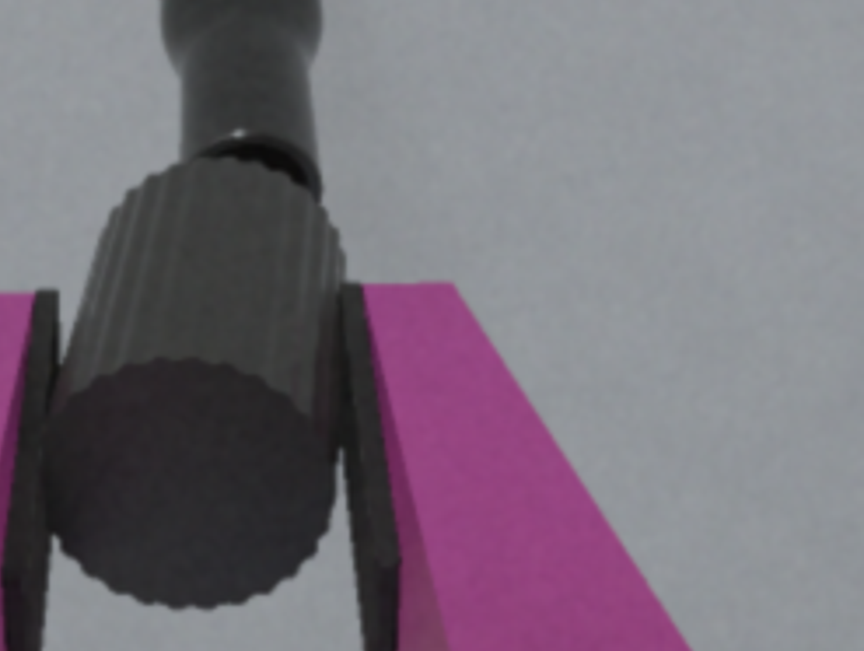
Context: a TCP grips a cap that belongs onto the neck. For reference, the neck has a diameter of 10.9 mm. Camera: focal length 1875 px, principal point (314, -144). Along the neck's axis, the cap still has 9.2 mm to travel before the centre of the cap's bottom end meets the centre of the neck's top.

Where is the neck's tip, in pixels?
(251, 193)
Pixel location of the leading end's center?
(221, 269)
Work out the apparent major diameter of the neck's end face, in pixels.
144 px
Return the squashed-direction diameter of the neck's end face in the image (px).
120 px
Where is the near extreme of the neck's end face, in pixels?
(248, 132)
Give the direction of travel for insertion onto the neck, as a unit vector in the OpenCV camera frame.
[-0.06, -0.40, 0.91]
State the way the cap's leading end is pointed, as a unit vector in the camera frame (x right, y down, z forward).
[0.04, -0.32, 0.95]
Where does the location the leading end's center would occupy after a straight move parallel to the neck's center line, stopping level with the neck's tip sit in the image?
(219, 195)
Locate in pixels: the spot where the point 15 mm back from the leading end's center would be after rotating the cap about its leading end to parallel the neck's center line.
(225, 411)
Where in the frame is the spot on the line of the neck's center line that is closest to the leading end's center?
(255, 267)
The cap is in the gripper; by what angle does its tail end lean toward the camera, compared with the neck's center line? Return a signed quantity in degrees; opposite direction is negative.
5.1
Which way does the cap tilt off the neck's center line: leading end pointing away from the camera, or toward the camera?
away
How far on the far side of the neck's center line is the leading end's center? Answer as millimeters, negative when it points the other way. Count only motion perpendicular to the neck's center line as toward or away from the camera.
0.0
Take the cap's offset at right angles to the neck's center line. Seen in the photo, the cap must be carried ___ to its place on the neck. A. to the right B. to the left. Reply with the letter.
A
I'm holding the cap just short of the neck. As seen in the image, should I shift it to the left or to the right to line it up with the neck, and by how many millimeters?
To the right, 2.4 mm
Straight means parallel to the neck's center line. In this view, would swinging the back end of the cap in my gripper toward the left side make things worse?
Yes
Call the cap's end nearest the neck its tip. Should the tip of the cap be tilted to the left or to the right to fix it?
The tip should be tilted to the left.
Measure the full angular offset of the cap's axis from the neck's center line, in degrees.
7.8 degrees
